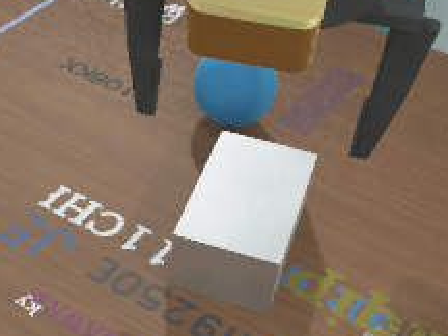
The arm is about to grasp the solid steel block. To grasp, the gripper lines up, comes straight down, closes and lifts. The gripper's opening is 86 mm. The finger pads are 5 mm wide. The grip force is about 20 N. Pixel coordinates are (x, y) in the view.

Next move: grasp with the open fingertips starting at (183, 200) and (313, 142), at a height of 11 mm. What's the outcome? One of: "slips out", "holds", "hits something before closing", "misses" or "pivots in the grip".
slips out
